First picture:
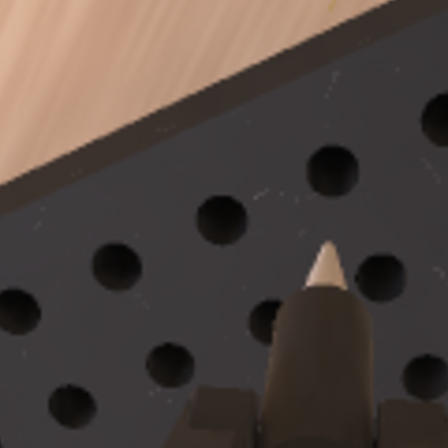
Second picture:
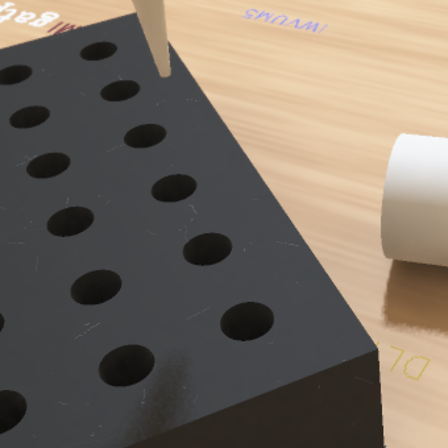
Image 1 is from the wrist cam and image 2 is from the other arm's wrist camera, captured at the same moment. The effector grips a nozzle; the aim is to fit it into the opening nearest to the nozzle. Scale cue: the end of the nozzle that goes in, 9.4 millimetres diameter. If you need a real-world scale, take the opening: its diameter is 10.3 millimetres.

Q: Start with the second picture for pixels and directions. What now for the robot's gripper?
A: It's lined up and straight, so guide it straight in.

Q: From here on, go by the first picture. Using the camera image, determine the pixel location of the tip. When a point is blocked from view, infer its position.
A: (328, 247)

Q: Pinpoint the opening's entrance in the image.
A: (332, 171)

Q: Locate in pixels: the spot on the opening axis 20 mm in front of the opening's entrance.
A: (330, 205)

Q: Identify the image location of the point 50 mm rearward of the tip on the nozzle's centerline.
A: (319, 384)

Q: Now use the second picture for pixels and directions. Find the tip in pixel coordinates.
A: (165, 74)

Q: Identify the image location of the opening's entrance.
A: (207, 249)

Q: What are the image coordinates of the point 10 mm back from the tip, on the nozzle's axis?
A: (153, 20)

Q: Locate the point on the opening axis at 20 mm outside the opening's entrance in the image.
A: (189, 169)

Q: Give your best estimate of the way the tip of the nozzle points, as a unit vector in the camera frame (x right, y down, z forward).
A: [0.07, 0.71, 0.70]

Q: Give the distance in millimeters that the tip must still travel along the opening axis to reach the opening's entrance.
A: 40 mm

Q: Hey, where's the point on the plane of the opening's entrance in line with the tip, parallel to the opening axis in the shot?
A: (206, 249)

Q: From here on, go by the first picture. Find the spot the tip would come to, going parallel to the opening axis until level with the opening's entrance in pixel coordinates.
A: (333, 172)

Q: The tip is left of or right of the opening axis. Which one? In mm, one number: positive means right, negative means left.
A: 0
